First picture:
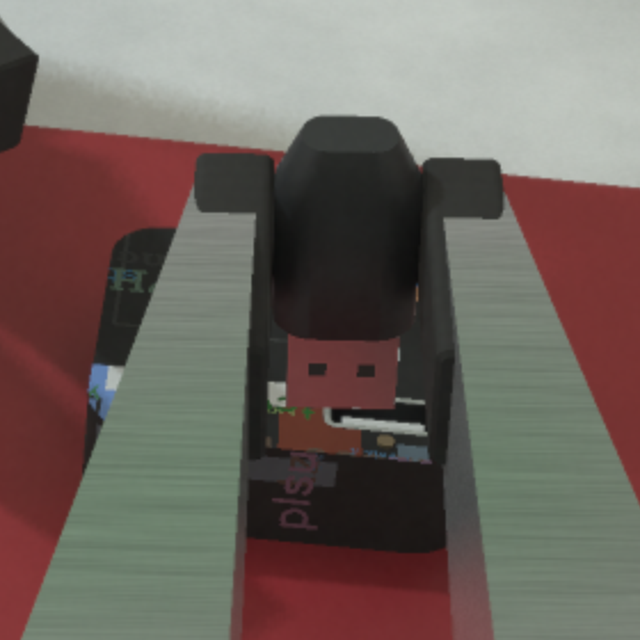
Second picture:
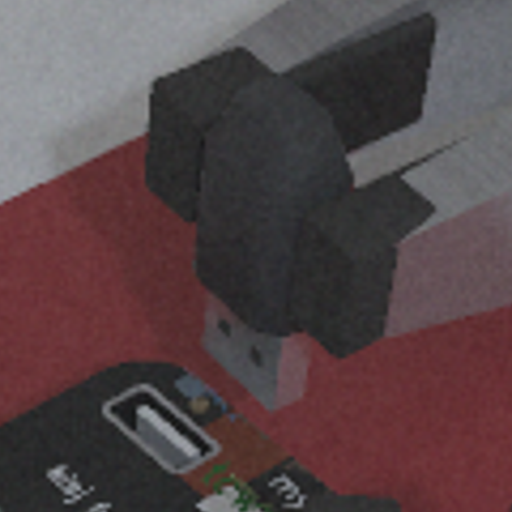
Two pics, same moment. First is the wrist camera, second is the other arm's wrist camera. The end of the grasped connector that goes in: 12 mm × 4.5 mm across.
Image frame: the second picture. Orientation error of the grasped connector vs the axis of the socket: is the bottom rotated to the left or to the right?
Left
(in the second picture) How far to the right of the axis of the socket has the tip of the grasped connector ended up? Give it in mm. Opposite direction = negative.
10.1
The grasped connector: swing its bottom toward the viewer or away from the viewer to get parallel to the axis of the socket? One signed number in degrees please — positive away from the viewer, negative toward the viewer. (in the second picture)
-2
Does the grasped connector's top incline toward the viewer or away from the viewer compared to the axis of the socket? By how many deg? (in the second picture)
Toward, 2°
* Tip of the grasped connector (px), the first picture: (340, 396)
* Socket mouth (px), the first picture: (383, 414)
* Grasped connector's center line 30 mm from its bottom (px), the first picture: (348, 174)
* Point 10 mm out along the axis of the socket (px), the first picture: (395, 345)
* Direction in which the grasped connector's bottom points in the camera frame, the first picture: [-0.01, 0.83, 0.55]
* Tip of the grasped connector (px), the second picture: (252, 372)
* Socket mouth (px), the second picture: (160, 428)
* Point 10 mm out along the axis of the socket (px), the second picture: (155, 360)
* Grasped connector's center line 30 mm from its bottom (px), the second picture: (280, 150)
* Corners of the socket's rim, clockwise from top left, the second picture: (106, 408), (144, 388), (215, 449), (177, 471)
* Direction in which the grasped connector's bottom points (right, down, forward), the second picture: [-0.12, 0.68, 0.72]
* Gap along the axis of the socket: 8.0 mm
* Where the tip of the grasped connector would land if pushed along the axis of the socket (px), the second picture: (254, 426)
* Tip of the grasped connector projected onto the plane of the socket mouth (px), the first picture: (331, 452)
